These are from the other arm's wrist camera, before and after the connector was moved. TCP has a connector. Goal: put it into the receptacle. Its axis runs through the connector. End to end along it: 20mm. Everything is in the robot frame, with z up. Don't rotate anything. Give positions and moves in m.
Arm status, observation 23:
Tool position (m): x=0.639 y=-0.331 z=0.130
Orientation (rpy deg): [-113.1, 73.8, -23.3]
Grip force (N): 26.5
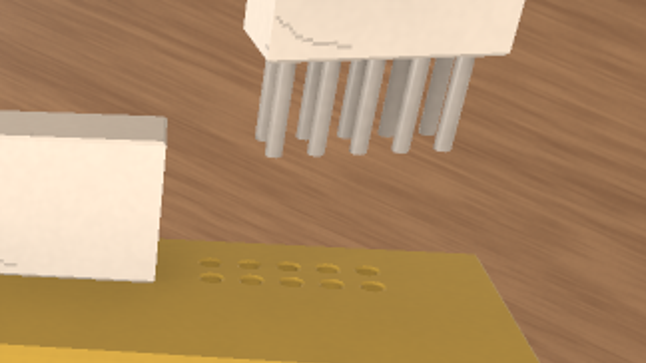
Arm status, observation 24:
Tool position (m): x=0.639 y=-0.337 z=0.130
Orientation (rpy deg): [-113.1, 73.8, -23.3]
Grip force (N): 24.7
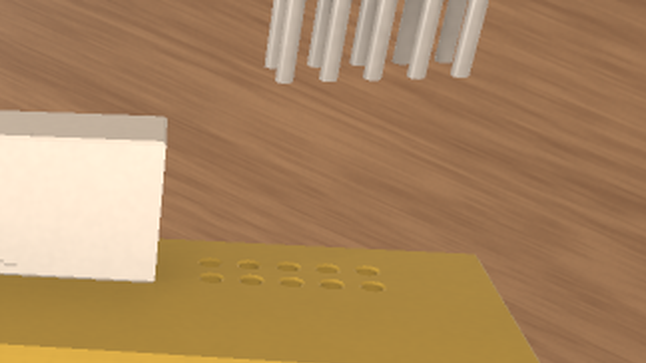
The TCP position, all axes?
x=0.639 y=-0.337 z=0.130
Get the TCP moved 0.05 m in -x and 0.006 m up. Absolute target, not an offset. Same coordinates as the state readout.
x=0.589 y=-0.337 z=0.136
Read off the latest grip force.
24.7 N
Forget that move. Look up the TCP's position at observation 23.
x=0.639 y=-0.331 z=0.130
